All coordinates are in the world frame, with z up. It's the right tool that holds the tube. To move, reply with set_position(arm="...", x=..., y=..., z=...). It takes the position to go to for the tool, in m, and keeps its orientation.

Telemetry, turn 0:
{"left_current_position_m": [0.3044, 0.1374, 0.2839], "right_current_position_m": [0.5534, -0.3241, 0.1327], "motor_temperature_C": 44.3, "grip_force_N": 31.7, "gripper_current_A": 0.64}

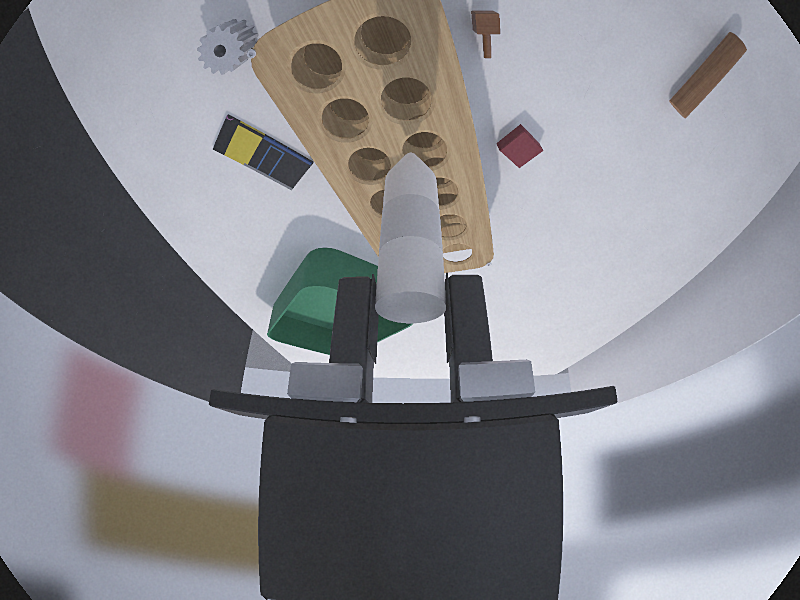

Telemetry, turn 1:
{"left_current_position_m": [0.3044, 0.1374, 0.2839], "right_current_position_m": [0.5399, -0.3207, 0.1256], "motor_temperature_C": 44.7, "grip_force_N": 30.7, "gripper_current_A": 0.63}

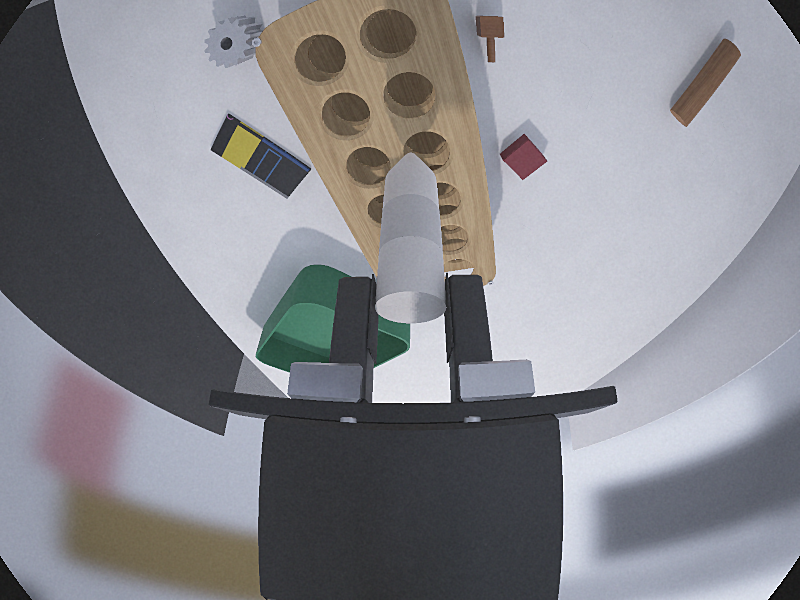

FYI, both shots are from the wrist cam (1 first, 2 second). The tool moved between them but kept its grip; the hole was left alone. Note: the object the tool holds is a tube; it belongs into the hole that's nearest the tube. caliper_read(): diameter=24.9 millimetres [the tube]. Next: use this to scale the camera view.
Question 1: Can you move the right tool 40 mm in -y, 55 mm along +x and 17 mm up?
set_position(arm="right", x=0.5949, y=-0.3607, z=0.1426)
